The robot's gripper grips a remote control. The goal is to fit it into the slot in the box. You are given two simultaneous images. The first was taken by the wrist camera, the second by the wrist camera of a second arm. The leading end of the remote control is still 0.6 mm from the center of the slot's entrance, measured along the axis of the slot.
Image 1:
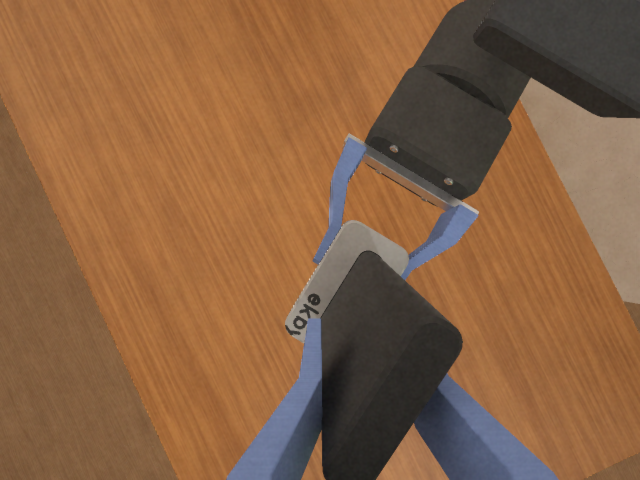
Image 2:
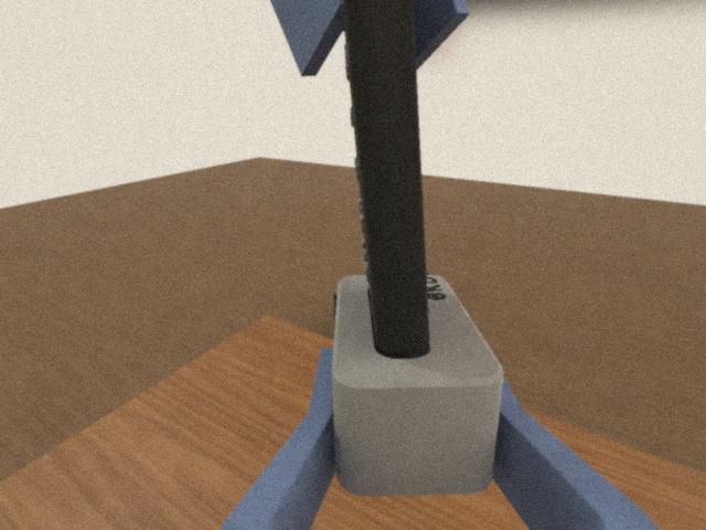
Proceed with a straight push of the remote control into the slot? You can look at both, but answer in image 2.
No. Tilt the remote control's back end 4.7° to the right, pivoting on its tip. Then slide it straight in.
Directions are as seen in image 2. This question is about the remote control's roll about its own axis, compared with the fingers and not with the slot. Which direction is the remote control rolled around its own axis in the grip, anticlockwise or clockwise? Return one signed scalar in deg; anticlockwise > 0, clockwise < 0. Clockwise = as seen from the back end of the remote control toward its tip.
-31.5
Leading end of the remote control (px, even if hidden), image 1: [350, 293]
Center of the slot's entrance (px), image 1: [351, 293]
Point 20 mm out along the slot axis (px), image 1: [352, 302]
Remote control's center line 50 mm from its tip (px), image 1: [362, 327]
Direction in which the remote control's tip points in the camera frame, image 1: [-0.01, -0.11, 0.99]
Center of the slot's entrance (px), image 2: [394, 314]
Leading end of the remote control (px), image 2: [395, 312]
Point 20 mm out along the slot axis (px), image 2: [395, 246]
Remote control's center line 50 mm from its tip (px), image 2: [380, 128]
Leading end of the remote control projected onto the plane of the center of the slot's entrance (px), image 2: [394, 314]
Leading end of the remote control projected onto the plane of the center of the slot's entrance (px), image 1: [350, 293]
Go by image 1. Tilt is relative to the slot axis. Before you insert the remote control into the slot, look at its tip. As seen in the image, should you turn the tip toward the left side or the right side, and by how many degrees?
The right side, 3.8 degrees
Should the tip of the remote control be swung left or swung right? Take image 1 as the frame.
It should be swung right.
